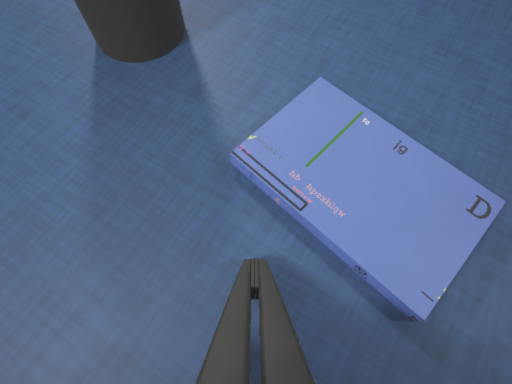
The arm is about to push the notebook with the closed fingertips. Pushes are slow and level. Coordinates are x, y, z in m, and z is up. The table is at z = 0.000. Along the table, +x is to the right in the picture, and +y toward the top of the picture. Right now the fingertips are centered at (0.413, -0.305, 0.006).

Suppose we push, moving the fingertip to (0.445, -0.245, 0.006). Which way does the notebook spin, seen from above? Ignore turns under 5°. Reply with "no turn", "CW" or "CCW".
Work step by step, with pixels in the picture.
The push goes from (254, 264) to (307, 165).
In the picture, it goes mostly up.
The center of mass is at (359, 181).
The push's line passes left of the center of mass.
Pushing up, left of the center of mass, turns it clockwise.
Answer: CW

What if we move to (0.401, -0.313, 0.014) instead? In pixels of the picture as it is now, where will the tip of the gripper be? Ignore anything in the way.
(230, 276)
